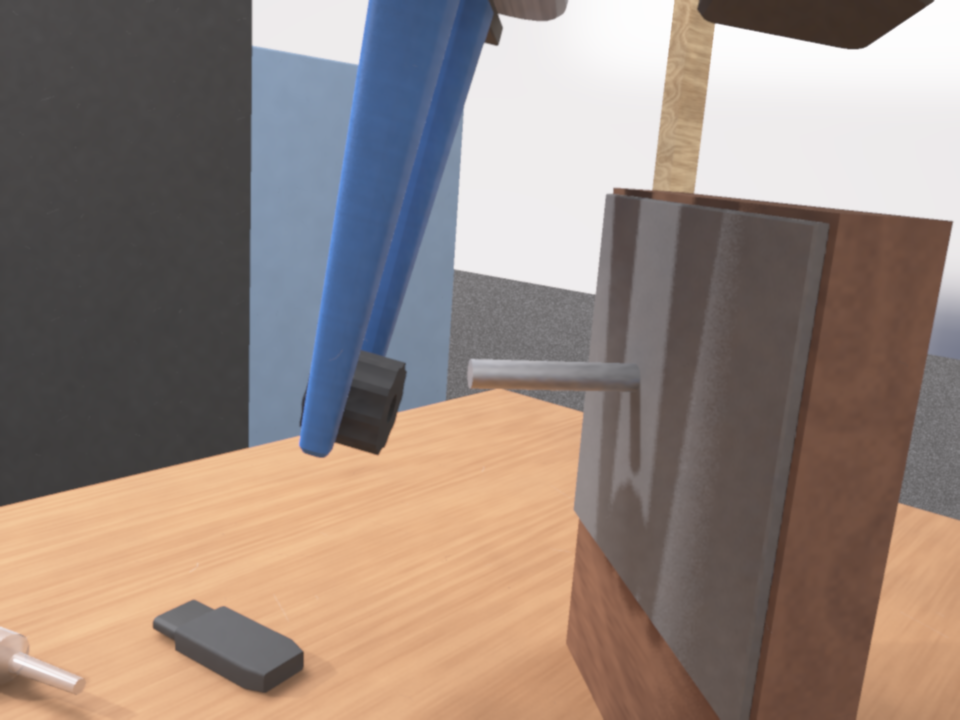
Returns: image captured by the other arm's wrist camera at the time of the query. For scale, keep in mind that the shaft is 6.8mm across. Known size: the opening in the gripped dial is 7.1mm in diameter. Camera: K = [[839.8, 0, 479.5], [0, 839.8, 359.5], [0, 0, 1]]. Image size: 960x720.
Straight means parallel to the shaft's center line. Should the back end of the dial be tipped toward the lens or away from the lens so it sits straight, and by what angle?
Toward the lens, 15°
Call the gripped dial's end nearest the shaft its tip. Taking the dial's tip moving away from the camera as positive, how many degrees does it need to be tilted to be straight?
15°
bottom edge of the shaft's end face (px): (469,388)
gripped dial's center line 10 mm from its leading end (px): (350,397)
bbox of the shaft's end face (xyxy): [467, 359, 472, 388]
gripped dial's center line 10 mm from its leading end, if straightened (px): (348,408)
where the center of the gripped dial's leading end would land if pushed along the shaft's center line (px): (466,410)
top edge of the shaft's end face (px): (470,359)
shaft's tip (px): (470,373)
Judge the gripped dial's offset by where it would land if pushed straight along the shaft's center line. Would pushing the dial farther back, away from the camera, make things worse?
Yes
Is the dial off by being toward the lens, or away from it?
Away from the lens, 3 mm.
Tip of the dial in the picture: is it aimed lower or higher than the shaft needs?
lower
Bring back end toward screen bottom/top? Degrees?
Toward screen bottom, 15°
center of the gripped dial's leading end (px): (391,408)
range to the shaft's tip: 19.5 cm
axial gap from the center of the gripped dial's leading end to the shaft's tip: 18 mm
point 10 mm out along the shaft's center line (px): (427,372)
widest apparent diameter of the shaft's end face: 29 px
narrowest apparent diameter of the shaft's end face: 5 px
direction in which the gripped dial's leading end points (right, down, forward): [0.96, 0.27, -0.07]
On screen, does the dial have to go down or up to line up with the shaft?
Up
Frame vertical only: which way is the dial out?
Toward the bottom
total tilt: 21°
